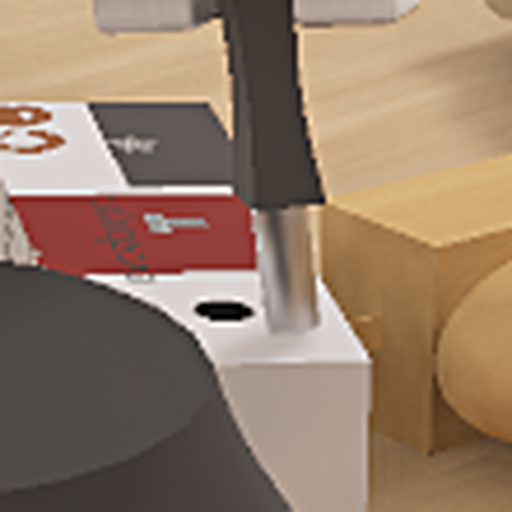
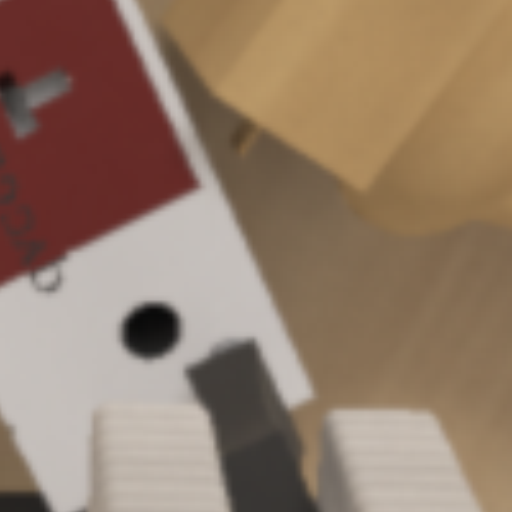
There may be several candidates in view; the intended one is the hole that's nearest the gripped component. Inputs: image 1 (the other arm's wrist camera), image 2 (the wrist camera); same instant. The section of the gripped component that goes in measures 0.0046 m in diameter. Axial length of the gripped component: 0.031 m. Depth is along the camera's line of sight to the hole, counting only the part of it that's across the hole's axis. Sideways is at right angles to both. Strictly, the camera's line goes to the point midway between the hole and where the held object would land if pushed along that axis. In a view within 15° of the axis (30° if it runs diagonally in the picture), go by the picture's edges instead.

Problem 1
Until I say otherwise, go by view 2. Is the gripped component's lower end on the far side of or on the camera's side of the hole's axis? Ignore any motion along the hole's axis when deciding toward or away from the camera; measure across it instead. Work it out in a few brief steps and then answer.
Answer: View 2: leading end at [232, 363], hole at [151, 330]
View 1: leading end at [294, 327], hole at [224, 310]
Let g be the gap along the axis, d the offset away from view 2's camera, and s the offset to the right in view 2
s ≈ 4.7 mm
In view 2 it looks 5.4 mm out along the axis: 0.45 g + 0.89 d - 0.02 s = 5.4
In view 1 it looks -1.1 mm out along the axis: 0.94 g - 0.34 d + 0.08 s = -1.1
Solving: g = 0.6 mm, d = 5.9 mm
=> far side

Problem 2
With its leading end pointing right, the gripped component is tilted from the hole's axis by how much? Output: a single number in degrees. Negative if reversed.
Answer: 5

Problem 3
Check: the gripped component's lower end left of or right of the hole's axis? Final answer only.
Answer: right

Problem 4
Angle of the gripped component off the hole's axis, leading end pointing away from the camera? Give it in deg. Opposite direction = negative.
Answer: 9
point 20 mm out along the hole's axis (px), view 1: [223, 78]
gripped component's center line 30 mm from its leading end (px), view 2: [268, 501]
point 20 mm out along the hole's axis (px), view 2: [206, 439]
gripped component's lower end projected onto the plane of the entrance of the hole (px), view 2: [231, 360]
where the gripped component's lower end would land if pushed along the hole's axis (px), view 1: [294, 333]

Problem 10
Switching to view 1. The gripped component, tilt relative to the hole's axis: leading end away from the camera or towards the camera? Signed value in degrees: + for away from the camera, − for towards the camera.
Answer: -8
